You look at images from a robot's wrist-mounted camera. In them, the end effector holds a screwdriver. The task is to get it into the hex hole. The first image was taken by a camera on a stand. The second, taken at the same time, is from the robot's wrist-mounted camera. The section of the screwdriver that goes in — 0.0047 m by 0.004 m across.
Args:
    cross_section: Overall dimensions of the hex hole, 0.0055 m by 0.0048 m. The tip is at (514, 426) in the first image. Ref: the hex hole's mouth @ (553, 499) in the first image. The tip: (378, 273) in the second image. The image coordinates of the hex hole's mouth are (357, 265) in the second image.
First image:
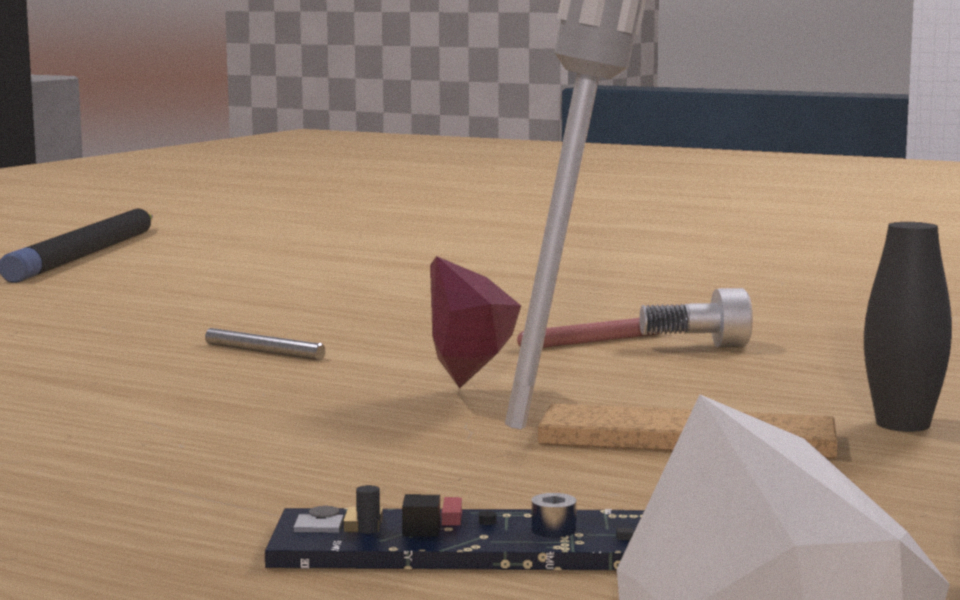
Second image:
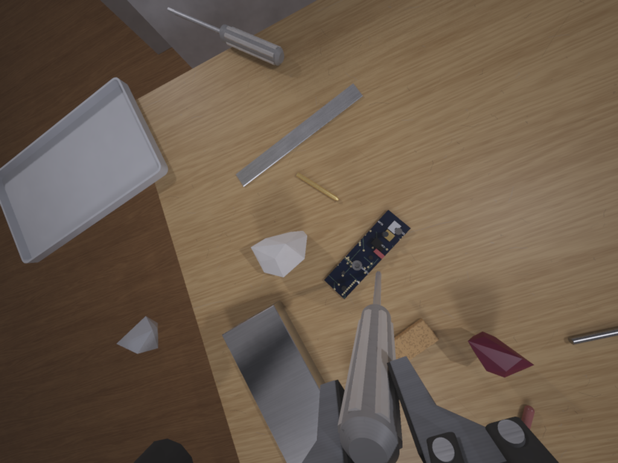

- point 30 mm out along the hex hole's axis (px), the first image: (554, 359)
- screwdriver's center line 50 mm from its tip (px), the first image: (561, 202)
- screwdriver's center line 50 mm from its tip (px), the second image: (377, 295)
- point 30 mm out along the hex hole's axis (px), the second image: (357, 269)
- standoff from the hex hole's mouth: 10.9 mm
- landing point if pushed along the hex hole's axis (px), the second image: (377, 271)
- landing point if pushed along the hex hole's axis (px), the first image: (514, 474)
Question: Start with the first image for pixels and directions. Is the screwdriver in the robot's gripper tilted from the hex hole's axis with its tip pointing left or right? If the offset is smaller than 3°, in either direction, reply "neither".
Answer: left
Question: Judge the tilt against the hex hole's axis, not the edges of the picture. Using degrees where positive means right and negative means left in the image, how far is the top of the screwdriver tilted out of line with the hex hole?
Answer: 11°
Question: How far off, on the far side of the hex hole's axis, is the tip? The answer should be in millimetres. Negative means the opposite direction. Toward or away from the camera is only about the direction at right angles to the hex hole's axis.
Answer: 17.1
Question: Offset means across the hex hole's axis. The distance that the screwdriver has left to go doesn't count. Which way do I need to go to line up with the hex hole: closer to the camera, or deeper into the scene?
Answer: Closer to the camera.
